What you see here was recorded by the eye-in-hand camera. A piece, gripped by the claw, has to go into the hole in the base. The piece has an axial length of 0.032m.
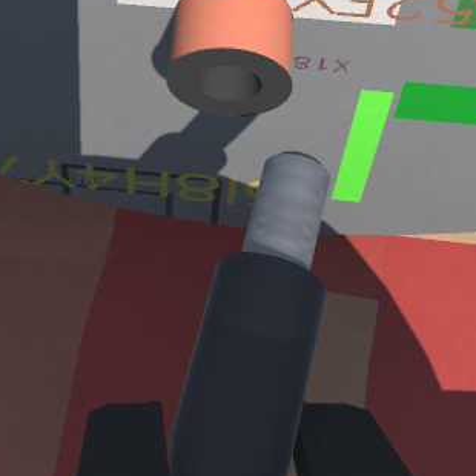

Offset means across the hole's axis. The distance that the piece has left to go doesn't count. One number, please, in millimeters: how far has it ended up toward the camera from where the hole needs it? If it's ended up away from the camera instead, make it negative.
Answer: +3.7 mm

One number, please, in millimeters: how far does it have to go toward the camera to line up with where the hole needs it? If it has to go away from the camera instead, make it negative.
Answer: -3.7 mm

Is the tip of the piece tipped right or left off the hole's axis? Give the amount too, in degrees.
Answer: 10 deg right

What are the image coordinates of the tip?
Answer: (299, 163)

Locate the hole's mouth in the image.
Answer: (228, 83)

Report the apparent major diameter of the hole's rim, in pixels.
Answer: 66

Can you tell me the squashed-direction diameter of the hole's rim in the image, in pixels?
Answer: 35

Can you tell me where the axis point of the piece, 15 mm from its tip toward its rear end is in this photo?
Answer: (259, 326)

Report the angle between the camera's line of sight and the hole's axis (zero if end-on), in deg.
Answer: 57

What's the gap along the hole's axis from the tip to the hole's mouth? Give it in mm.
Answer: 10.0 mm

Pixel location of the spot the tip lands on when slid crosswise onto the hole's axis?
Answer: (222, 179)

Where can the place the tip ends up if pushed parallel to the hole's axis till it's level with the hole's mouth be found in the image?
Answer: (302, 64)
